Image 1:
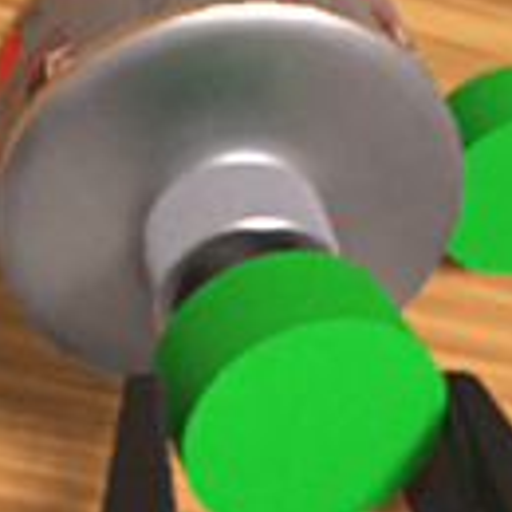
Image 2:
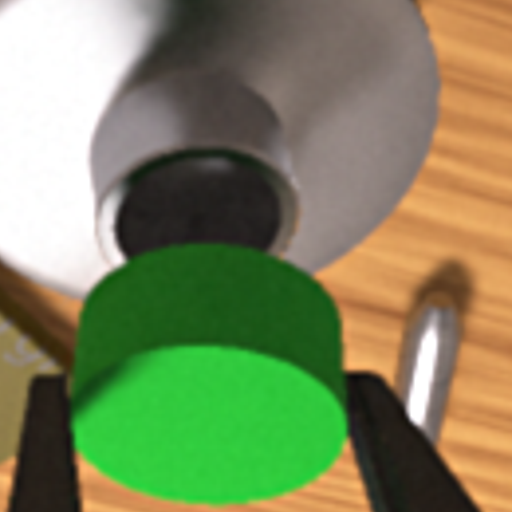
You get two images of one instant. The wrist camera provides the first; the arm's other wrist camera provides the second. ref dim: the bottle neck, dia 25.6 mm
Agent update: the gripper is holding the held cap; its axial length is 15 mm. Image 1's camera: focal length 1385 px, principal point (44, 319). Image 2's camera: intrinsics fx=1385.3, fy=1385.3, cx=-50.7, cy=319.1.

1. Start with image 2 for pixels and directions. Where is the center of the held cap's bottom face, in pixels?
(208, 330)

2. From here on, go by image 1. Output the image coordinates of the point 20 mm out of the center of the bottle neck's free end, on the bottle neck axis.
(280, 406)

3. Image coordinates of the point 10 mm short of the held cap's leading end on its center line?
(301, 408)

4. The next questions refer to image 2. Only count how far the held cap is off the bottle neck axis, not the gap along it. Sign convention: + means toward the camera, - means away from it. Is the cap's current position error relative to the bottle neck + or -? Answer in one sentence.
The error is -.

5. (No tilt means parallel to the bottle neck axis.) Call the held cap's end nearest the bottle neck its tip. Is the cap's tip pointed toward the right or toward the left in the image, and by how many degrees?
Toward the right, 8°

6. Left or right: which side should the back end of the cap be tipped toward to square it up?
Right

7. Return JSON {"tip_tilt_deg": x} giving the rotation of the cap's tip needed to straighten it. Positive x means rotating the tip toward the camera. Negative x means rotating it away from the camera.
{"tip_tilt_deg": -4}

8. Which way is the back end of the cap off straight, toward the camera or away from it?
Away from the camera, by 4°.

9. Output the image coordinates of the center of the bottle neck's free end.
(197, 224)

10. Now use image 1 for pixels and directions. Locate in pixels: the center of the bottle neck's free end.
(251, 301)

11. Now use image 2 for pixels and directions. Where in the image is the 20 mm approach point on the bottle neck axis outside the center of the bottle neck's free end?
(214, 338)

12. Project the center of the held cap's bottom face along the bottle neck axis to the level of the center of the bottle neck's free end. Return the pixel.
(195, 244)

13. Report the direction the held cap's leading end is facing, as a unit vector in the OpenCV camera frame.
[0.14, -0.77, 0.62]

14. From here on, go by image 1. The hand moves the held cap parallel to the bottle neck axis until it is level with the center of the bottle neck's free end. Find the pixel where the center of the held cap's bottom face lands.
(251, 281)

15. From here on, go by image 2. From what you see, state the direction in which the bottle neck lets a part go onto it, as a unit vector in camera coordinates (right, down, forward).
[0.03, -0.71, 0.71]

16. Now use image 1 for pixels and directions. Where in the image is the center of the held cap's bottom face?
(274, 359)

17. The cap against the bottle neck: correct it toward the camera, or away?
away

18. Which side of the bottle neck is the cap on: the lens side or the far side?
the lens side
